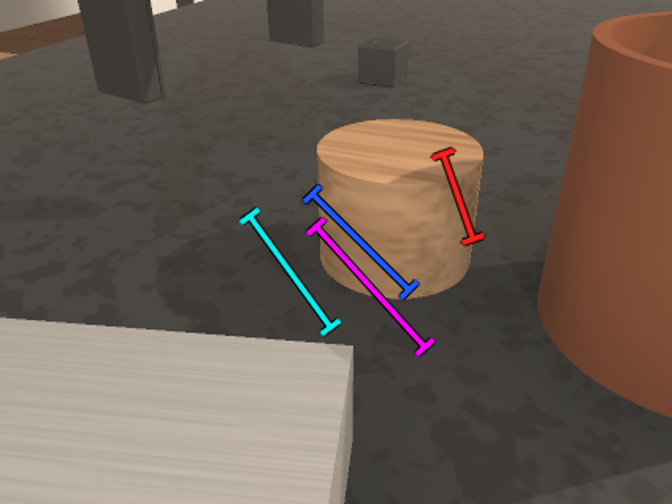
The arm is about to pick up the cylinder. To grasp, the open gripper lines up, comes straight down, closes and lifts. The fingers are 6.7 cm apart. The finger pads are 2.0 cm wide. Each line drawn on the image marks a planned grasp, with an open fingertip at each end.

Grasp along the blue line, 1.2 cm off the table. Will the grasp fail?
No.
